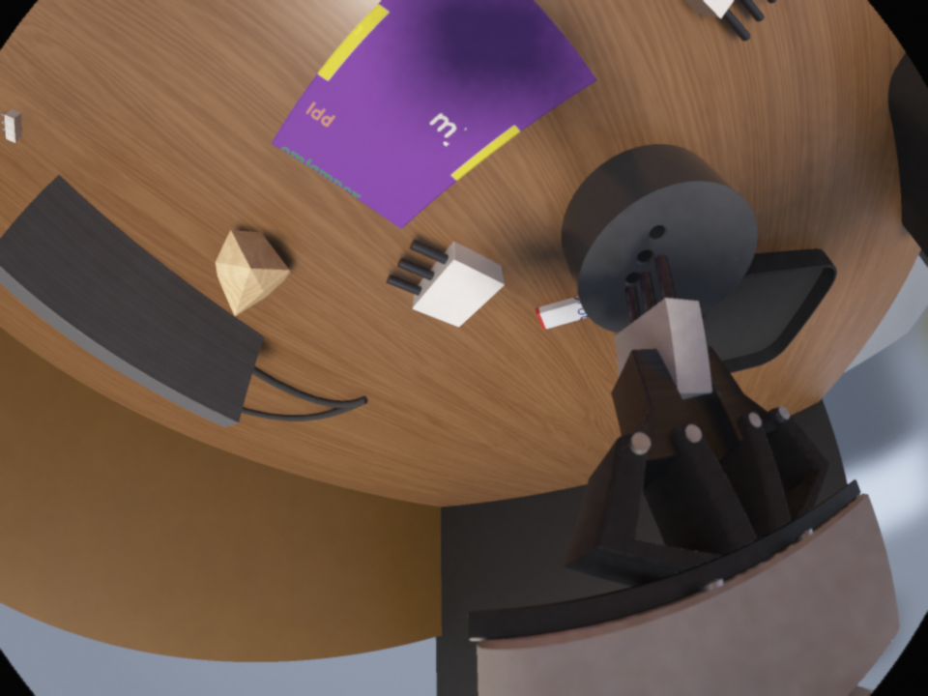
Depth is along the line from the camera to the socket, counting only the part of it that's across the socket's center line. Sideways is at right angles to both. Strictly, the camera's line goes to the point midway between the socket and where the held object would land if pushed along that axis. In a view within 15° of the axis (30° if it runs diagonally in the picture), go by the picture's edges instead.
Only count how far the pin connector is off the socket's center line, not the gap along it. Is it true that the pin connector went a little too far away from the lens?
No
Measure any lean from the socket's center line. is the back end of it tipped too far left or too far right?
left
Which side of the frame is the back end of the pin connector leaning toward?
Left
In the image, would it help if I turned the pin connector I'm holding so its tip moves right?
No
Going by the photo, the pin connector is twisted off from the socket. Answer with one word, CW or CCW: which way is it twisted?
CCW
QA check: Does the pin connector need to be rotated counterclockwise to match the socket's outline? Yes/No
No
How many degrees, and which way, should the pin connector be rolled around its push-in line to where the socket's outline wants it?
4° clockwise.
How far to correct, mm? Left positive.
-3 mm
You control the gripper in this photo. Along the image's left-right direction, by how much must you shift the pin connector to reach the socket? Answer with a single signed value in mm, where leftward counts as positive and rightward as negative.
-3 mm
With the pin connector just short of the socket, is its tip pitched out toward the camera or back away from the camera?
Out toward the camera
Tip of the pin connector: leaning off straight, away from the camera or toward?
Toward
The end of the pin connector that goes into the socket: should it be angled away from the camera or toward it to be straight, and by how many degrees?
Away from the camera, 13°
